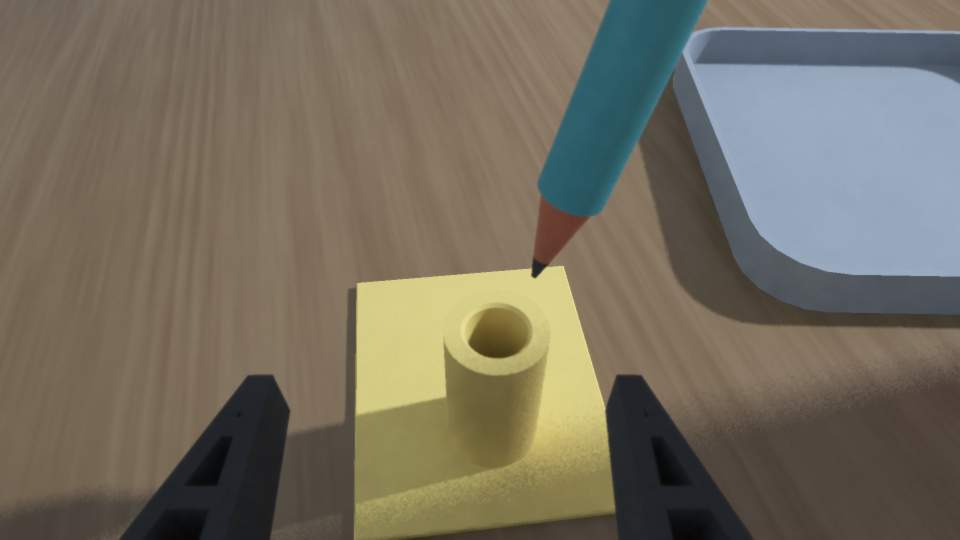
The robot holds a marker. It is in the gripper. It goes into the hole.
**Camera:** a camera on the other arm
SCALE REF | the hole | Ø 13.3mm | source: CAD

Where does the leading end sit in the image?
(534, 276)
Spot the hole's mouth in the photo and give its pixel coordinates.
(496, 330)
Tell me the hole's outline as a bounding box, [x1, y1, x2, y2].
[464, 305, 528, 356]
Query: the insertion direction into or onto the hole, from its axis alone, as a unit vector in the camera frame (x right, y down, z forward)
[-0.01, 0.68, 0.73]
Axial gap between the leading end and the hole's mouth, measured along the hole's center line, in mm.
14.4 mm
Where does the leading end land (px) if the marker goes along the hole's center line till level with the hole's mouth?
(529, 322)
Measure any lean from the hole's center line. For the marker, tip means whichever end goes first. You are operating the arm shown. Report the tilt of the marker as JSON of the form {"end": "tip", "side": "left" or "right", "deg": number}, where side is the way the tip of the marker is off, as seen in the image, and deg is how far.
{"end": "tip", "side": "left", "deg": 14}
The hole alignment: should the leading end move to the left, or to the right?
left
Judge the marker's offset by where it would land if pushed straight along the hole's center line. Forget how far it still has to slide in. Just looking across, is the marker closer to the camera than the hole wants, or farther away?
farther away
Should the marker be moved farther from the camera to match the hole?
No
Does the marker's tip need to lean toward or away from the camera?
It needs to lean away from the camera.
